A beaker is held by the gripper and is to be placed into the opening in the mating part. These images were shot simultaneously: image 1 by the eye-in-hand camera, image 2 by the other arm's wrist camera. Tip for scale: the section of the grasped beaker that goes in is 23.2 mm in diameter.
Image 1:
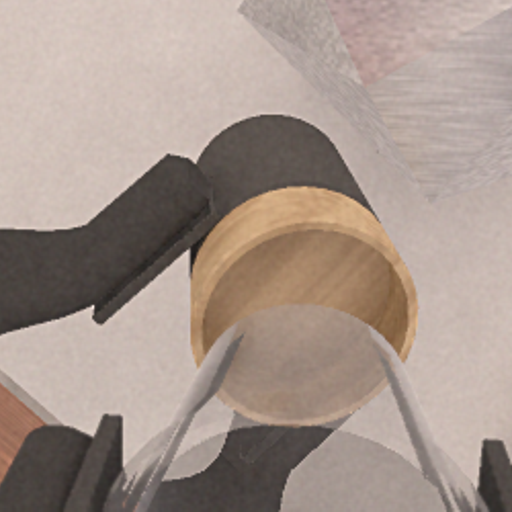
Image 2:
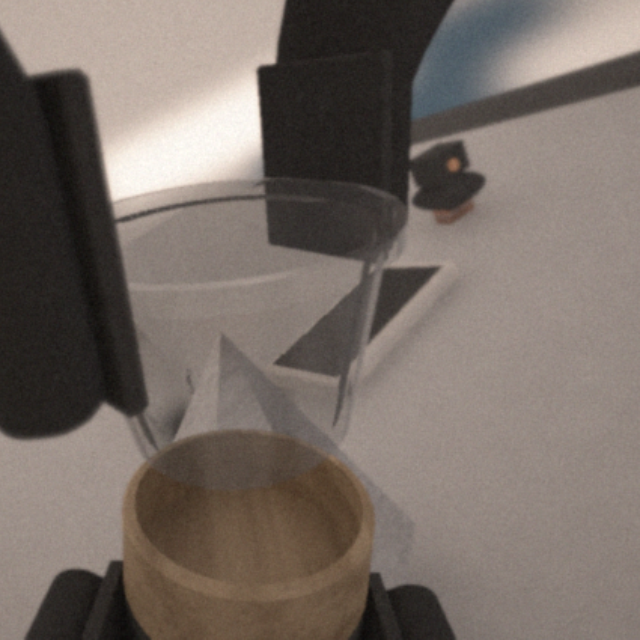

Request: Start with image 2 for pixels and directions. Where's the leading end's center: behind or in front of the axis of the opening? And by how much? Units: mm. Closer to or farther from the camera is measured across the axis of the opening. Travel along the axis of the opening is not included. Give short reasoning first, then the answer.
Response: Image 2: leading end at (240, 407), opening at (248, 492)
Image 1: leading end at (303, 401), opening at (307, 327)
Let g be the gap along the axis, d the offset away from image 2's camera, and s the offset to the right in image 2
s ≈ -1.3 mm
In image 2 it looks 8.4 mm out along the axis: 0.8 g + 0.6 d + 0.01 s = 8.4
In image 1 it looks -2.6 mm across the axis (right is positive): 0.91 d + 0.41 s = -2.6
Solving: g = 12.2 mm, d = -2.3 mm
So: In front, 2.3 mm
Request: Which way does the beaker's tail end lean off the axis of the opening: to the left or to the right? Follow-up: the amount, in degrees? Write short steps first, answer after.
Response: Leading end at (240, 407)
20 mm back along its center line: (221, 228)
If it were straight, that would be at (248, 221)
The difference has a component of 25.9 px to the left
At about 10.54 px/mm, that's 25.9 / 10.54 = 2.5 mm
Its tail end leans asin(2.5 / 20) = 7° that way, so its leading end points to the right
So: Left, 7°
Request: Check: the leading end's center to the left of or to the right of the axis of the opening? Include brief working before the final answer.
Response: Leading end at (240, 407), opening at (248, 492)
Gap along the axis ≈ 12.2 mm
Pushed straight in, it lands at (236, 504)
Its miss has a component of 10.8 px to the left
Scale that way ≈ 8.66 px/mm
Offset = 10.8 / 8.66 = 1.2 mm
So: Left
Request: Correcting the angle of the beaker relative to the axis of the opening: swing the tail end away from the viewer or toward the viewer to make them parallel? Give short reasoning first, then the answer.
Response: If it were straight, the beaker would be seen about 62° from end-on
It's seen about 53° from end-on
Its tail end leans 62 - 53 = 9° toward the viewer, so its leading end points away from the viewer
So: Away
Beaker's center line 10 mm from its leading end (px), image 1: (299, 478)
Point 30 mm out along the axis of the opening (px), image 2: (260, 240)
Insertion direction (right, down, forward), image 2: [-0.03, 0.97, 0.25]
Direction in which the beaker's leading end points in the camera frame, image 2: [0.10, 0.92, 0.39]
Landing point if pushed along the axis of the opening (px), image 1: (287, 331)
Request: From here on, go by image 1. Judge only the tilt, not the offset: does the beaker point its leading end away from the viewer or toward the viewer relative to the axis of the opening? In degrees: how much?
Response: Away, 3°
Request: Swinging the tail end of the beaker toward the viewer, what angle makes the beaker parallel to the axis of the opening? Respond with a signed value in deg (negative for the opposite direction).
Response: -3
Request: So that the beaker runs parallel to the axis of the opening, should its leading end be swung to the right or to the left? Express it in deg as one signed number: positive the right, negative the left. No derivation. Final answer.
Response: -11
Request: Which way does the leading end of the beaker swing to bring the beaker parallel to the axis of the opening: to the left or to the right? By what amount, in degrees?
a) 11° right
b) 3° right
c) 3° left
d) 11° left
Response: d
